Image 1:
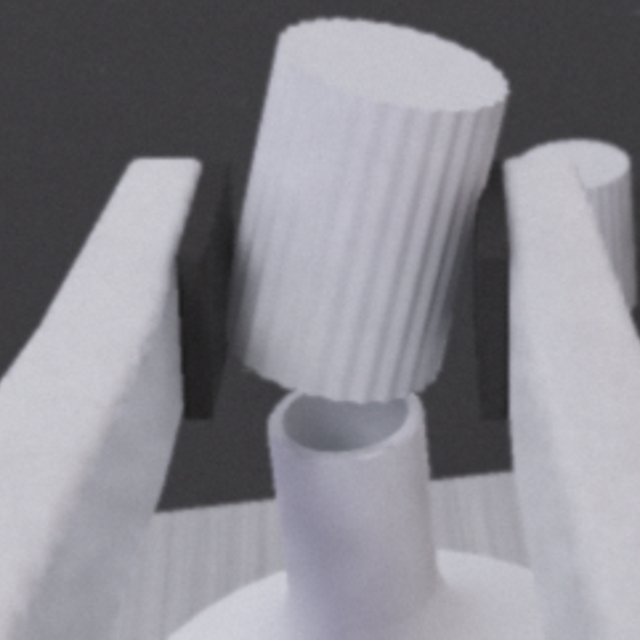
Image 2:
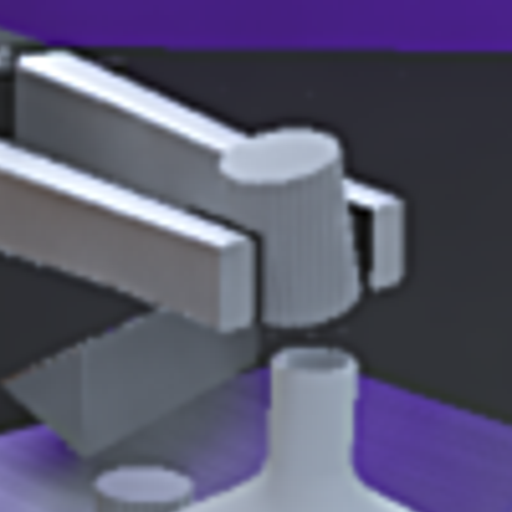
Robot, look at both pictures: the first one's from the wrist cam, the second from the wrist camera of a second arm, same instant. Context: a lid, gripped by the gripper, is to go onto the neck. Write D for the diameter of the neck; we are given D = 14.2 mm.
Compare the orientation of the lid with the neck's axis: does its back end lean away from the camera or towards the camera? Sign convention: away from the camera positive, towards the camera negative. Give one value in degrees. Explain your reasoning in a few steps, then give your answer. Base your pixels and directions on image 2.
If it were straight, the lid would be seen about 74° from end-on
It's seen about 61° from end-on
Its back end leans 74 - 61 = 13° towards the camera, so its lower end points away from the camera
=> -13
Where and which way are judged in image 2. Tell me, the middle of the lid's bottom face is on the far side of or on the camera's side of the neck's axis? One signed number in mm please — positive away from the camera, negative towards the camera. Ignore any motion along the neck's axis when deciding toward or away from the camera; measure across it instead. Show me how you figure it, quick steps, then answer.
Image 2: lower end at (302,296), neck at (314,359)
Image 1: lower end at (330,341), neck at (345,415)
Let g be the gap along the axis, d the offset away from image 2's camera, and s the offset to the right in image 2
s ≈ -2.5 mm
In image 2 it looks 10.4 mm out along the axis: 0.95 g + 0.3 d = 10.4
In image 1 it looks -0.6 mm across the axis (right is positive): -0.74 d - 0.67 s = -0.6
Solving: g = 10.0 mm, d = 3.1 mm
=> 3.1
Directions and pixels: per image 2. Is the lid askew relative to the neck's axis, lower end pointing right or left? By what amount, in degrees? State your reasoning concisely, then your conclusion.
Lower end at (302,296)
20 mm back along its center line: (284,190)
If it were straight, that would be at (308,180)
The difference has a component of 23.2 px left
At about 6.08 px/mm, that's 23.2 / 6.08 = 3.8 mm
Its back end leans asin(3.8 / 20) = 11° that way, so its lower end points right
=> 11 degrees right
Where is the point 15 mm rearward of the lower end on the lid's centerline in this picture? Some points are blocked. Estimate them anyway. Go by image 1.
(366,185)
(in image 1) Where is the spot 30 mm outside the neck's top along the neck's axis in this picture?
(311,112)
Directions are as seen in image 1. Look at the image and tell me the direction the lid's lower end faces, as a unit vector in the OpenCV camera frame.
[-0.22, 0.94, 0.26]
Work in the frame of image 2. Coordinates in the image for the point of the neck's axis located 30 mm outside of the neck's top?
(324,185)
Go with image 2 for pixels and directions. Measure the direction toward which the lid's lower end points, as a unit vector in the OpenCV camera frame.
[0.12, 0.88, 0.46]
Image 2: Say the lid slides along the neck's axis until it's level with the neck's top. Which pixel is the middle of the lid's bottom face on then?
(299,353)
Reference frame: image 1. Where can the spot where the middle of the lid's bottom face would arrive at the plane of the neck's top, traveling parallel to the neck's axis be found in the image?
(341,440)
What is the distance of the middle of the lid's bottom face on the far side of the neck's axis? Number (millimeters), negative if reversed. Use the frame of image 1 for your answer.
-3.9
